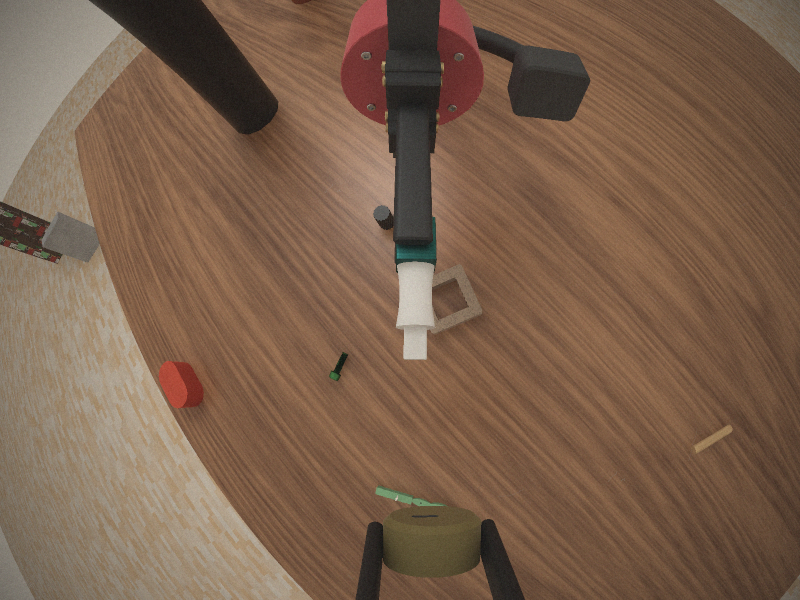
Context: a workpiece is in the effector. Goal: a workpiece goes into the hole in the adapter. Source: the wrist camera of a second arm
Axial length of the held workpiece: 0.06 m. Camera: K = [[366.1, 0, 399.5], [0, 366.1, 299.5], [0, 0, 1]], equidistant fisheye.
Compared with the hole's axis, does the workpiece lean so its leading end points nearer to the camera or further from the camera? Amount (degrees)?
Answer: 0 deg
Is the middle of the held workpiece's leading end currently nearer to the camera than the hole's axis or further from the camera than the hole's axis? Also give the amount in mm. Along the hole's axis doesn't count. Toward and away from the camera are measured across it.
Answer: Nearer, 2.0 mm
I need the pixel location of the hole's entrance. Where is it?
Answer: (425, 516)
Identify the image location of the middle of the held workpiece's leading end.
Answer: (415, 359)
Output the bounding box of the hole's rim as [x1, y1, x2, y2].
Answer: [412, 515, 437, 517]
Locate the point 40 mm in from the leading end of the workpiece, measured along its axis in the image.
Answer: (415, 246)
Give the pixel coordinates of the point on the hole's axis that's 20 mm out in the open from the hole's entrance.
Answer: (425, 456)
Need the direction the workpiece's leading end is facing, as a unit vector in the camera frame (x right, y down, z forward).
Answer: [-0.02, 0.95, -0.32]
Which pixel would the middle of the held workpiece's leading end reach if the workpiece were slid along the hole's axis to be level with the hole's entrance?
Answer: (414, 517)
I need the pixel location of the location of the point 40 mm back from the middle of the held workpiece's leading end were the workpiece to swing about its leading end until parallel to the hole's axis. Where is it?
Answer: (414, 246)
